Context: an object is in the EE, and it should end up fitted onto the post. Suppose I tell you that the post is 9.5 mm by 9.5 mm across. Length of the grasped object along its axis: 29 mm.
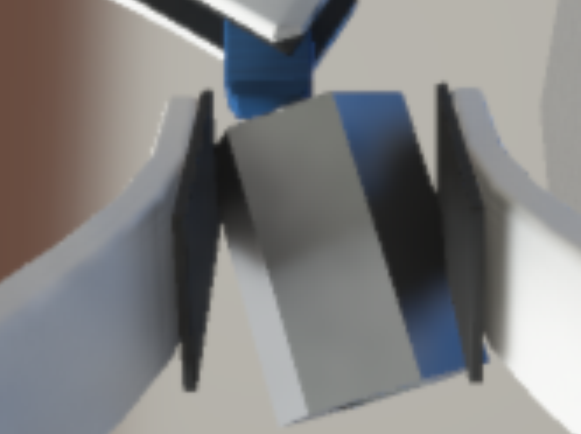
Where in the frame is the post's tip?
(270, 107)

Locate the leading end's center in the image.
(301, 125)

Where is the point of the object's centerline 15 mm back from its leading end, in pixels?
(342, 260)

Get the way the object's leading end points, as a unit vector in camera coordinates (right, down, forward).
[-0.28, -0.92, 0.26]

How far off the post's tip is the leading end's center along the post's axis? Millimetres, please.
3.2 mm

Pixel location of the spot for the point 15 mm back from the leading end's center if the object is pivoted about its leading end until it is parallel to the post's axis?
(304, 263)

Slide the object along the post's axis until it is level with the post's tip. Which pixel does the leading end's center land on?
(300, 96)

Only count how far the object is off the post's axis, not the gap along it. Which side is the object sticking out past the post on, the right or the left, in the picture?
right

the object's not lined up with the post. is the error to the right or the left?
to the right

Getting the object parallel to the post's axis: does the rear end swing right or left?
Left

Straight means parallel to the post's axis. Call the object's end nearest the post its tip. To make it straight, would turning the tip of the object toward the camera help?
No

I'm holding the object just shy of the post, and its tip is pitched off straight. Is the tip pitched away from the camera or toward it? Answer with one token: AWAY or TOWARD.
TOWARD

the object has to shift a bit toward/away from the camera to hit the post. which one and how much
away, 3.2 mm

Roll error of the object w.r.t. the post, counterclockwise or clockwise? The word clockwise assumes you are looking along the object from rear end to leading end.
Counterclockwise

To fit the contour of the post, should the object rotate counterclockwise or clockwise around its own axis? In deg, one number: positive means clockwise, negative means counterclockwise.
13.5
